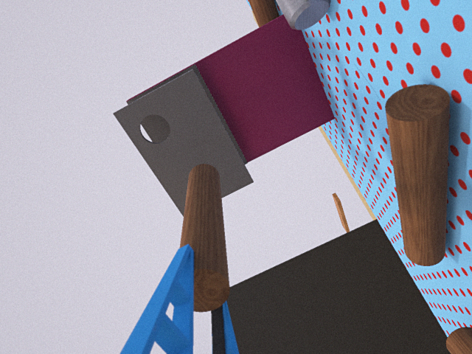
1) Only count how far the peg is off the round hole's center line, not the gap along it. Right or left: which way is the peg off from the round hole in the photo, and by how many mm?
Right, 39.7 mm
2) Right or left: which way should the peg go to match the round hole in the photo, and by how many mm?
Left, 39.7 mm
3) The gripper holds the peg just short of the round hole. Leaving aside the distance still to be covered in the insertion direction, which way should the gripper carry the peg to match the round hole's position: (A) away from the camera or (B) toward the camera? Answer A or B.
B
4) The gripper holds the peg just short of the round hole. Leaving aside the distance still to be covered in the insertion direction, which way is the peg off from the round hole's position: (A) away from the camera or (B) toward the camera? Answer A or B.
A
